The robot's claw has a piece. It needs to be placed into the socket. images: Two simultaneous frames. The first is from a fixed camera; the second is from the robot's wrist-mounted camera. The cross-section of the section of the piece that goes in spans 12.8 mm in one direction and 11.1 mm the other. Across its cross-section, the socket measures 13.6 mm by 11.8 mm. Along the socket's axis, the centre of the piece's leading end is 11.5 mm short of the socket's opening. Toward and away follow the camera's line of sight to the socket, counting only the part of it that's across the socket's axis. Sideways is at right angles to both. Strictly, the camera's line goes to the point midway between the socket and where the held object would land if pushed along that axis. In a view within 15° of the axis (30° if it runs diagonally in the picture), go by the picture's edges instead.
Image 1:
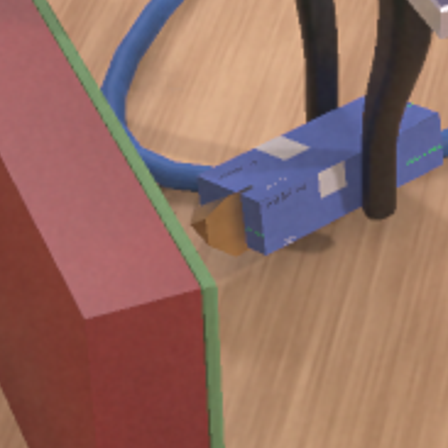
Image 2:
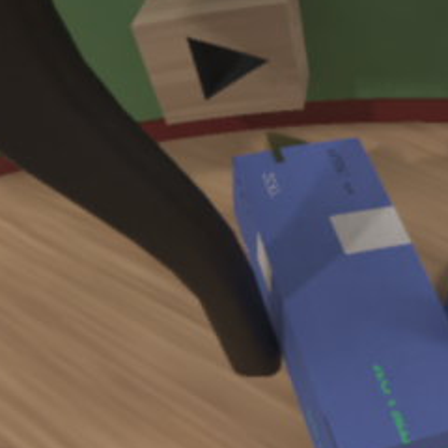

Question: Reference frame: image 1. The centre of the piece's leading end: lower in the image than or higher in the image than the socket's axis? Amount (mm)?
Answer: Lower, 0.3 mm

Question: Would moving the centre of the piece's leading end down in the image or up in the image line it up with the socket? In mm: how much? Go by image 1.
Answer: Up, 0.3 mm

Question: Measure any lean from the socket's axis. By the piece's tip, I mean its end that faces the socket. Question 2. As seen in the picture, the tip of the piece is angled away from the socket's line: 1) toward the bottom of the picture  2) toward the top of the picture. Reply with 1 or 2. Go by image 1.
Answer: 1

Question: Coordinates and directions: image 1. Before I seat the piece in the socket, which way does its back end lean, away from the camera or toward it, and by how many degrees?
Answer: Away from the camera, by 18 degrees.

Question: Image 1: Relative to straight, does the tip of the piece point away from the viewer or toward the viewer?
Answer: toward

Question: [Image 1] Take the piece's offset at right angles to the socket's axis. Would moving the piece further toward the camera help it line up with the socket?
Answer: Yes

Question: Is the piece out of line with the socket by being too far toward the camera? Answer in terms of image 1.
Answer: No

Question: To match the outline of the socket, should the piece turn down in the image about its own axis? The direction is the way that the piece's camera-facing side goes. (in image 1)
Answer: Yes

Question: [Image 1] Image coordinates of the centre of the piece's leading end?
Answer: (201, 229)

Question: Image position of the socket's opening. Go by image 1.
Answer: (157, 239)

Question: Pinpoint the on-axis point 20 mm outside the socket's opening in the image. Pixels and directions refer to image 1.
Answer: (262, 212)

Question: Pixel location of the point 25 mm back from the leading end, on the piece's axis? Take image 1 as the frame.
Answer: (300, 180)

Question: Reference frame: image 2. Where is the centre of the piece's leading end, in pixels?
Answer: (281, 143)

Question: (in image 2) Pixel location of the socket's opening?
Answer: (220, 66)

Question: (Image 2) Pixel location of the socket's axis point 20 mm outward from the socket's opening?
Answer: (194, 145)

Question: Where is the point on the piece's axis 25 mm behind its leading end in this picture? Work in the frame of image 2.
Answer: (330, 261)

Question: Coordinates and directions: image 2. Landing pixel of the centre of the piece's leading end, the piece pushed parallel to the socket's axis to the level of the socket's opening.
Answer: (289, 99)

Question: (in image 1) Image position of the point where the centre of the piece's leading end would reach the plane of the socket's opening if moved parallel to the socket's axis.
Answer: (142, 245)
